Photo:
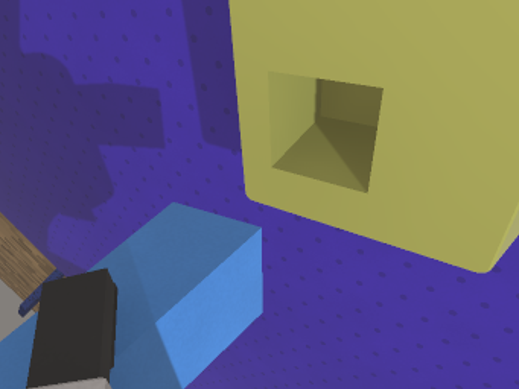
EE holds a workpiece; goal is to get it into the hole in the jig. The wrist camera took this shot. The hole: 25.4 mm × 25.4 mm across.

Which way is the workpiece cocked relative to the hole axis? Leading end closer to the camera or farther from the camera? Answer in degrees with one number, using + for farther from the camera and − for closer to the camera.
+7
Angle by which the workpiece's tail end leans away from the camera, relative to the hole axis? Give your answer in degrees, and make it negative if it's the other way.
-7
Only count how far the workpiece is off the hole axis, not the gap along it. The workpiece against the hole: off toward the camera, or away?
away
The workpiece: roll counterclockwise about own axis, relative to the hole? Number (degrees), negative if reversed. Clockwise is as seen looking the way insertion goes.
+4
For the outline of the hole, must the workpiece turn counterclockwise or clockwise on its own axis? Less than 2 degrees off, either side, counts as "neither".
Clockwise
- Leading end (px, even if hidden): (221, 255)
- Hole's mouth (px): (318, 133)
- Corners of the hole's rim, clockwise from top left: (267, 70), (383, 88), (367, 193), (271, 167)
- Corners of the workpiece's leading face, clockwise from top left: (179, 204), (260, 227), (261, 305), (190, 276)
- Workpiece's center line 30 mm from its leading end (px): (131, 334)
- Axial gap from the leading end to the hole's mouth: 3.40 cm
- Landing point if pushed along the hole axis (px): (310, 160)
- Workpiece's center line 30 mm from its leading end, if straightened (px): (134, 347)
